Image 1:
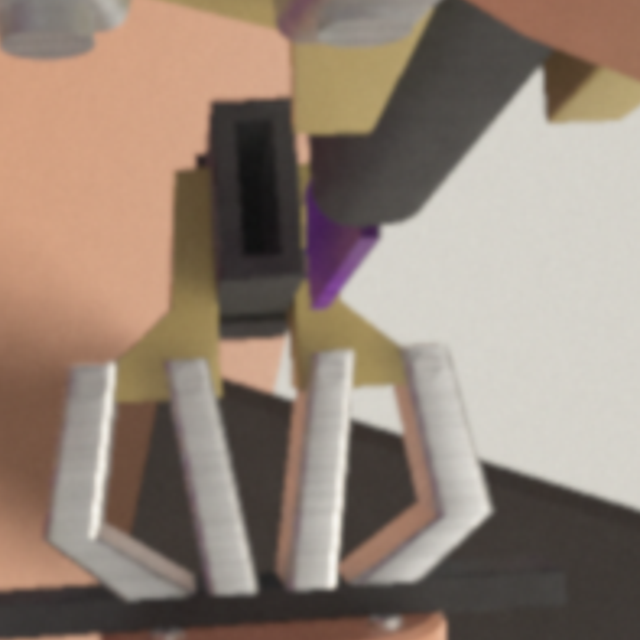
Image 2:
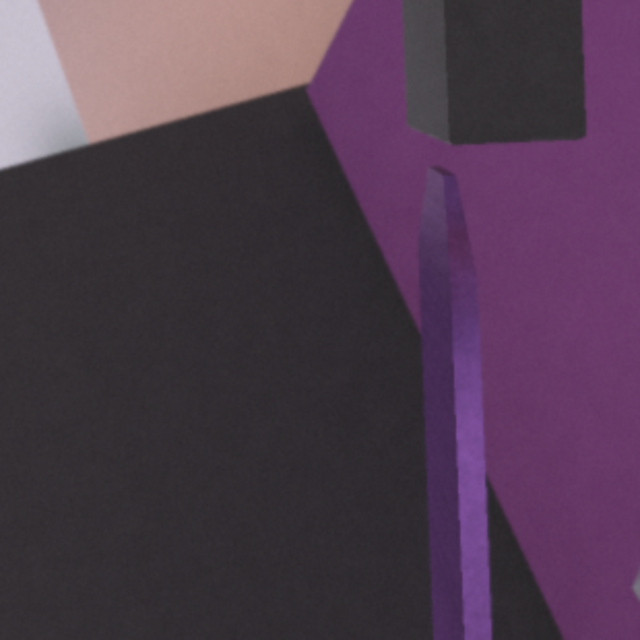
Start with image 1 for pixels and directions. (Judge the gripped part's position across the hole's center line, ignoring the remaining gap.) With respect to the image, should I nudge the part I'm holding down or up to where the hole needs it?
up
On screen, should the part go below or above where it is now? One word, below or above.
above
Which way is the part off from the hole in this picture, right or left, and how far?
Right, 7.3 mm
